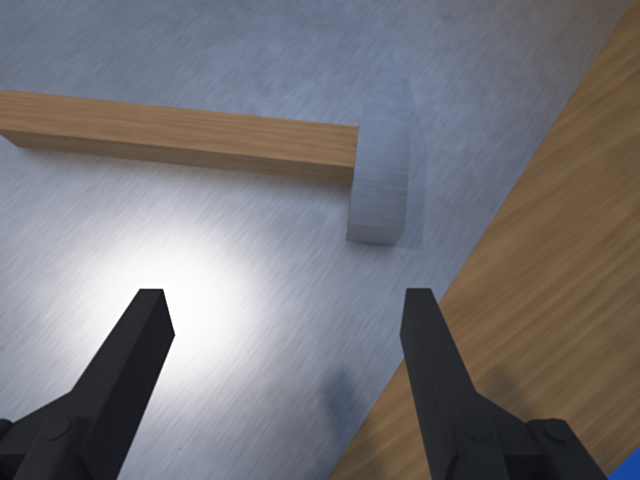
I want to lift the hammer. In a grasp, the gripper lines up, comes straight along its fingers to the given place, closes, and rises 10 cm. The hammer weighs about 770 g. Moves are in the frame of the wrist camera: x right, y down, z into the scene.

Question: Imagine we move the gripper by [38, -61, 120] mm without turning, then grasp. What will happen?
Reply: It's held firmly, and lifts cleanly.

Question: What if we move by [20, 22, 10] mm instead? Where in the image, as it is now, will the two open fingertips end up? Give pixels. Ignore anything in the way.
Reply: [243, 374] and [458, 374]

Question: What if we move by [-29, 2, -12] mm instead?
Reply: [46, 329] and [303, 329]

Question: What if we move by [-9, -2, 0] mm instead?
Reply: [141, 304] and [373, 305]

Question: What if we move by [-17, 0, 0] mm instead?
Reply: [114, 312] and [346, 313]
